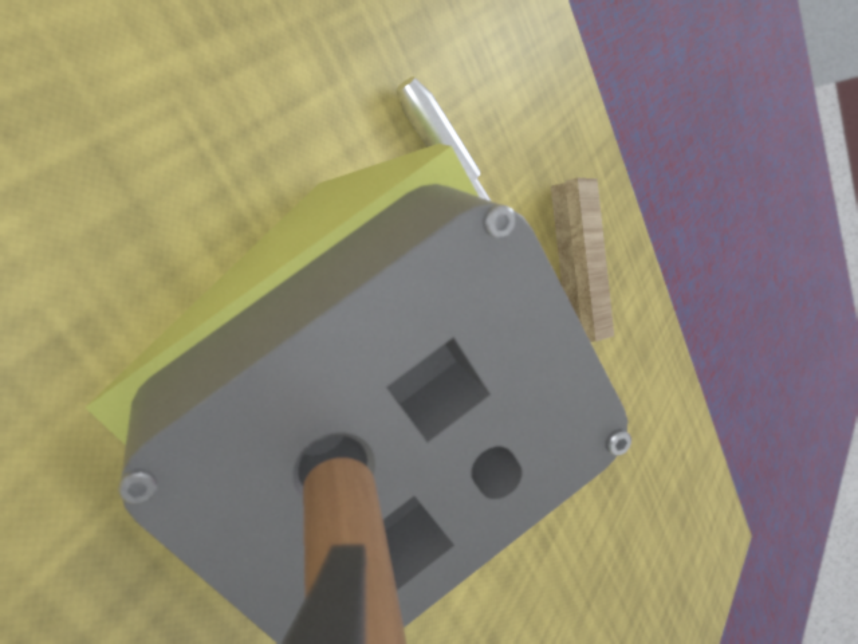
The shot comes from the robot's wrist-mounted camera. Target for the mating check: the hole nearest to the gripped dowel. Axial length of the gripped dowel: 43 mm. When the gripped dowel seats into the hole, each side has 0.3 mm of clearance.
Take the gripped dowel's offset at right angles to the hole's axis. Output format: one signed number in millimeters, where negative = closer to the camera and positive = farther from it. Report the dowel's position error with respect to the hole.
-0.9
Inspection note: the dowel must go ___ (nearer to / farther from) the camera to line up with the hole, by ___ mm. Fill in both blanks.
Farther from, 0.9 mm
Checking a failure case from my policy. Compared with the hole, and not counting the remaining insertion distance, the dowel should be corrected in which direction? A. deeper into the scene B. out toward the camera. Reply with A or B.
A
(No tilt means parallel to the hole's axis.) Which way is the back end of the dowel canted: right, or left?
It's canted left.
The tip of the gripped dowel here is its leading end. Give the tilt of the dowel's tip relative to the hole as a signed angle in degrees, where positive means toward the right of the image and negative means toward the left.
+9°
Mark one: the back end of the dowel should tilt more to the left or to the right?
right
